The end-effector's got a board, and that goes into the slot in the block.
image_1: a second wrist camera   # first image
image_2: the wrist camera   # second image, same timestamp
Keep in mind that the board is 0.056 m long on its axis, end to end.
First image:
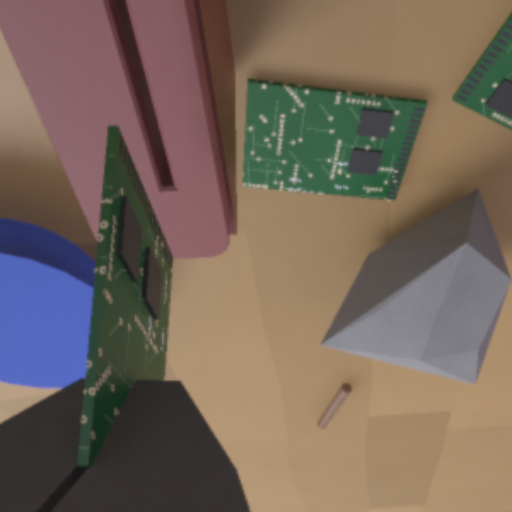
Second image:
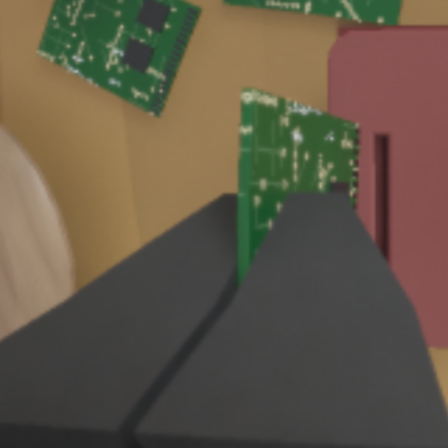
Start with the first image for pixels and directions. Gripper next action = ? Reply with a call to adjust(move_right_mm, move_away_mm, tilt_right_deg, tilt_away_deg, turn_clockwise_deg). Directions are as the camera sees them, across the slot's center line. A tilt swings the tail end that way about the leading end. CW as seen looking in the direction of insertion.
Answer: adjust(-1.1, -4.7, 1, -12, 0)

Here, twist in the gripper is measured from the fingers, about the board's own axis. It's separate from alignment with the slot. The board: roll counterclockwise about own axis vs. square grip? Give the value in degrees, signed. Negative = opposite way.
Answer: -1
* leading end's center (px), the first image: [146, 200]
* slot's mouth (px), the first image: [145, 105]
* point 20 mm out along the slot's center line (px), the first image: [140, 184]
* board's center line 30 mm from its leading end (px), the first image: [134, 350]
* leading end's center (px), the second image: [352, 224]
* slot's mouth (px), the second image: [380, 227]
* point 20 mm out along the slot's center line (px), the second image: [349, 250]
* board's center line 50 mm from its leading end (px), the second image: [258, 237]
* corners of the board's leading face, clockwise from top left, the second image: [352, 125], [360, 125], [354, 322], [346, 322]
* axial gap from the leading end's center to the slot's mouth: 18.7 mm
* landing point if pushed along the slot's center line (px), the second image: [381, 205]
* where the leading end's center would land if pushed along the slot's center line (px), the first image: [149, 128]
